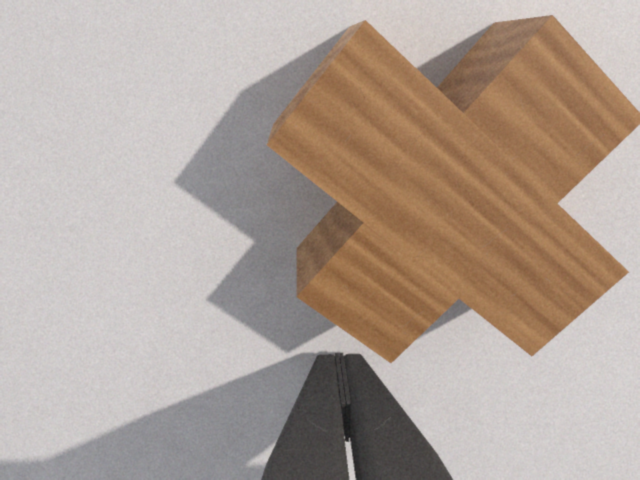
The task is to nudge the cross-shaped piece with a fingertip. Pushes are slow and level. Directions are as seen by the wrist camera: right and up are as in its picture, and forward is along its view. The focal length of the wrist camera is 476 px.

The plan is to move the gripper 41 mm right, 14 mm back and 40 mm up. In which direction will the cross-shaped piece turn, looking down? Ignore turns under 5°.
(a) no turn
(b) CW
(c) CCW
c
